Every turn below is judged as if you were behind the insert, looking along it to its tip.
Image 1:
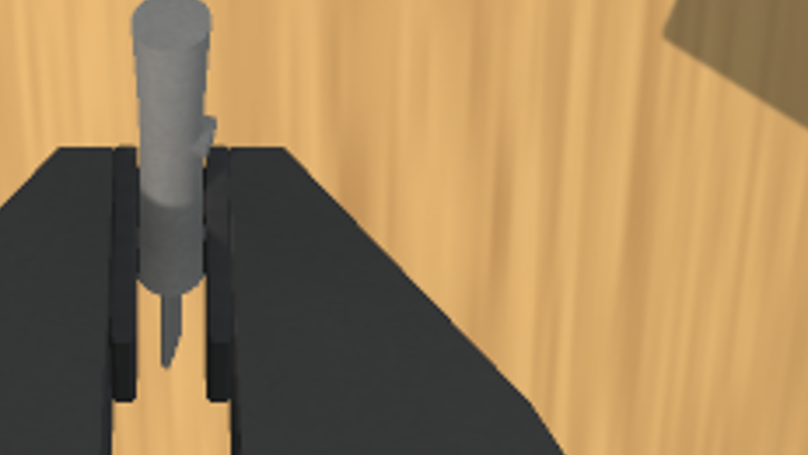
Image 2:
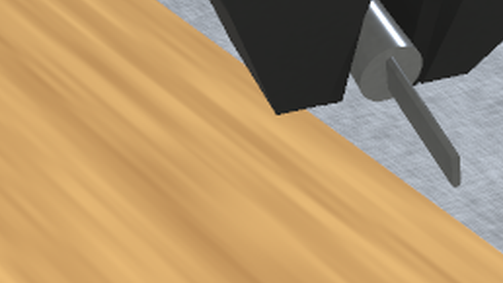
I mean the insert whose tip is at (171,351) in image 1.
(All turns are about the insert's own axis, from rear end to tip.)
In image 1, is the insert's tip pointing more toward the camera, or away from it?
away
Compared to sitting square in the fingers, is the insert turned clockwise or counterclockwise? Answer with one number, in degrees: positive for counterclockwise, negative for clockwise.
-16
